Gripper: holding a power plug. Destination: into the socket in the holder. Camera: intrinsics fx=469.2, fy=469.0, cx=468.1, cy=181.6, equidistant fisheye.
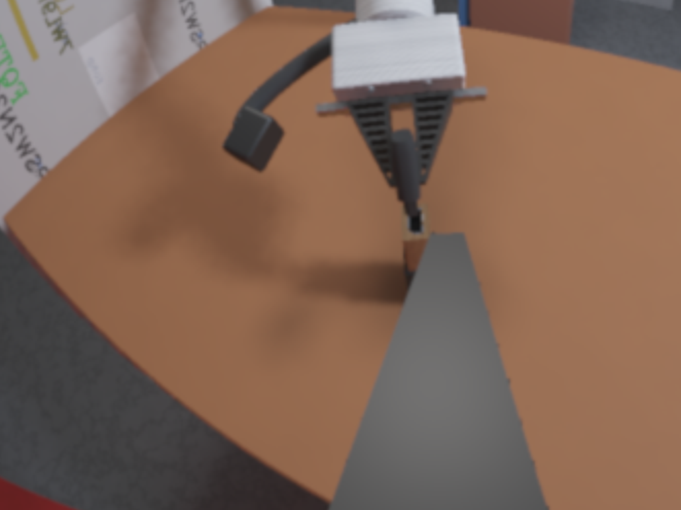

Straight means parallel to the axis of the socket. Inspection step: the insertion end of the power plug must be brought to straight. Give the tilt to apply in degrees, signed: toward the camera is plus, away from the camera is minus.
-15°
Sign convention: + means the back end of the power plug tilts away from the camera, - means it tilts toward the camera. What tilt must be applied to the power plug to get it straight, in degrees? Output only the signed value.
-15
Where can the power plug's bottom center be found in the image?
(411, 207)
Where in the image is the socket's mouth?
(415, 221)
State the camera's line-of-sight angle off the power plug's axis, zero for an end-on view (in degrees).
59°
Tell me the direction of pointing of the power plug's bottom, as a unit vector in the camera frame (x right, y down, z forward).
[0.06, 0.88, 0.47]
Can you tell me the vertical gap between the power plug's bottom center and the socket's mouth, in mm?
12 mm
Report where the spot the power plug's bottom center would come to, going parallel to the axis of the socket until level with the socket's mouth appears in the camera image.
(413, 221)
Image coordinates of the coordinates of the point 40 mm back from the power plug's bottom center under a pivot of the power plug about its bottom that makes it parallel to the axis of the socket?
(403, 157)
